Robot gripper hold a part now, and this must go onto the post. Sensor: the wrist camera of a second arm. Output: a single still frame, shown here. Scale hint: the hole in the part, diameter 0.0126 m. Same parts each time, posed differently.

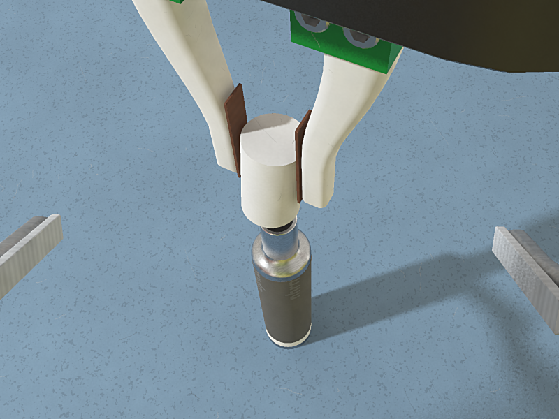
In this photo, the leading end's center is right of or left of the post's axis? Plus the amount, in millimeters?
left, 2 mm
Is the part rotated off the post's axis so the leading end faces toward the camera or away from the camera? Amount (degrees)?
toward, 2.0 degrees
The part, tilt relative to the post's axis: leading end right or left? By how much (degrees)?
left, 5.6 degrees
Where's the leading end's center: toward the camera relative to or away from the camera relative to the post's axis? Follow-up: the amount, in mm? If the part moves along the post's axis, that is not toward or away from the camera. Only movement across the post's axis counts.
toward, 2 mm
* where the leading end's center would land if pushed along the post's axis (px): (273, 225)

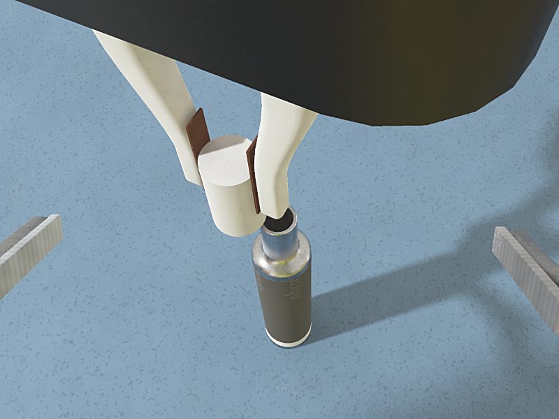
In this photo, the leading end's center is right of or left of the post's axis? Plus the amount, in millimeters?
left, 11 mm
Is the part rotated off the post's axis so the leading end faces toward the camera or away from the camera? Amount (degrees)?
0.0 degrees
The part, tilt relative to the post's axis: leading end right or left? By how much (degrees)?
left, 0.1 degrees
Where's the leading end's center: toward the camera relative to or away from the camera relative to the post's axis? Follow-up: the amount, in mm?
away, 4 mm
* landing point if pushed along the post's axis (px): (239, 213)

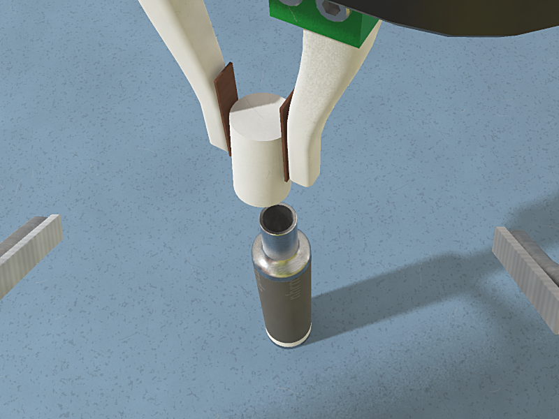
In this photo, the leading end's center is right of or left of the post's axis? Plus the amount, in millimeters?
left, 3 mm
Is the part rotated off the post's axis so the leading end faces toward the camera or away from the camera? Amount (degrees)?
toward, 3.5 degrees
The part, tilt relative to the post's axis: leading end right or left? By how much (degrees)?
left, 4.6 degrees
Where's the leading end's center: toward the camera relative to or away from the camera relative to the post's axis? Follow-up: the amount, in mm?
away, 5 mm
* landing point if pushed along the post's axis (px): (265, 206)

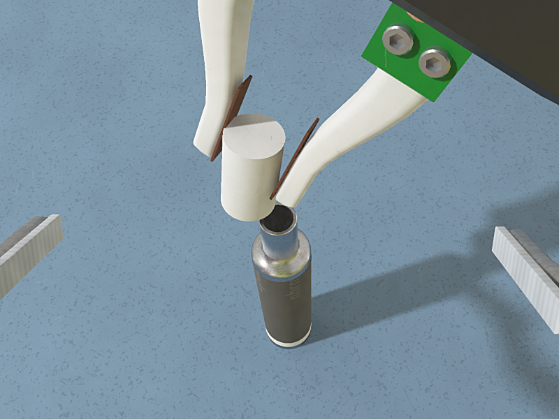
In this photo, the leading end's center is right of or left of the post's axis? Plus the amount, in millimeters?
left, 8 mm
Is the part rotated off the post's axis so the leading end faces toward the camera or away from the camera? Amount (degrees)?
toward, 4.5 degrees
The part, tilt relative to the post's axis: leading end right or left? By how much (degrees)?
left, 9.1 degrees
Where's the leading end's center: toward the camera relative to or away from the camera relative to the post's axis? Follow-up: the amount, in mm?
away, 6 mm
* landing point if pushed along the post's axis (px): (249, 205)

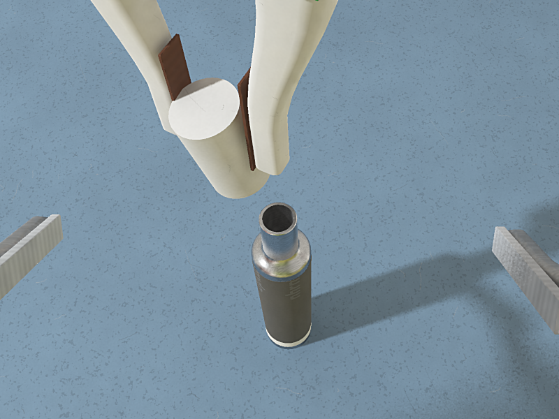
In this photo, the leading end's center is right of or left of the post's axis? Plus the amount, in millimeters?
left, 8 mm
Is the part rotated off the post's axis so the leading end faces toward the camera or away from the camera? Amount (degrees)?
away, 2.2 degrees
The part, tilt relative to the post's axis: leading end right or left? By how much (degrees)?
right, 11.2 degrees
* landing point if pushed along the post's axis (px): (250, 221)

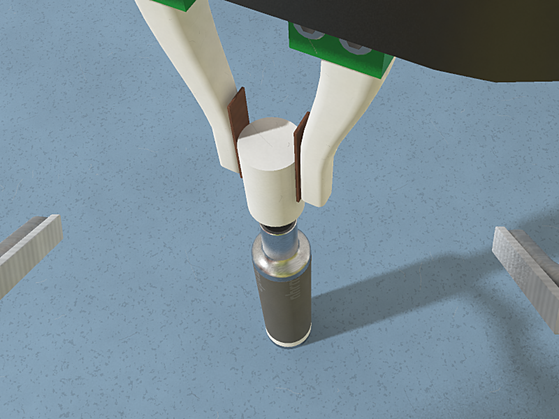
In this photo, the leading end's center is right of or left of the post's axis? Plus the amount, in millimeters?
0 mm
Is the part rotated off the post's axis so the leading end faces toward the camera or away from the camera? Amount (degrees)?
0.0 degrees
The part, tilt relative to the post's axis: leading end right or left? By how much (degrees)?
0.0 degrees
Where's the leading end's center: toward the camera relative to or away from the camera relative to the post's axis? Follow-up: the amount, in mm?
0 mm
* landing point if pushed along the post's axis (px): (277, 218)

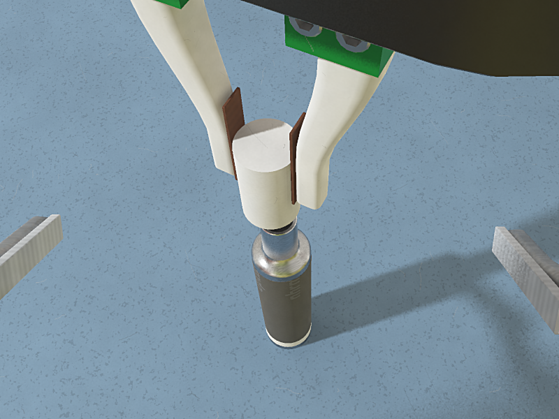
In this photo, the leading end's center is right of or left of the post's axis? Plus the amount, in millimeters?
left, 1 mm
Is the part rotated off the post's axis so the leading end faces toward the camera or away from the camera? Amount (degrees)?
toward, 0.6 degrees
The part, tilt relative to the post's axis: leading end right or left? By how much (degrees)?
left, 0.6 degrees
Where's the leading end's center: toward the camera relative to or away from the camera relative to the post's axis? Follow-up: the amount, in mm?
toward, 1 mm
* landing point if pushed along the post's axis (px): (273, 222)

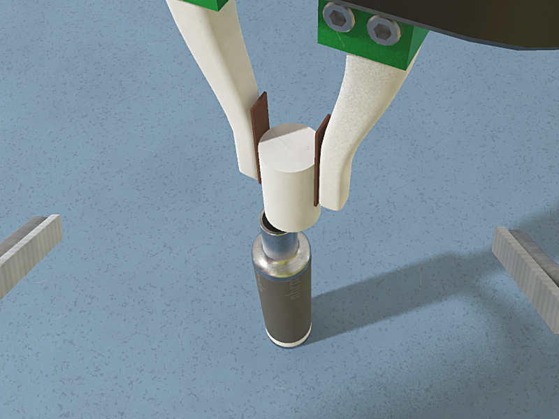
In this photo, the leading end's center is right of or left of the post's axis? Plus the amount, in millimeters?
right, 5 mm
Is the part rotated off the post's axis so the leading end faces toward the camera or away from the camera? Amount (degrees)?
toward, 3.8 degrees
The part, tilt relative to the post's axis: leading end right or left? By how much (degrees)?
left, 0.6 degrees
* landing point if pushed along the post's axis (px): (293, 217)
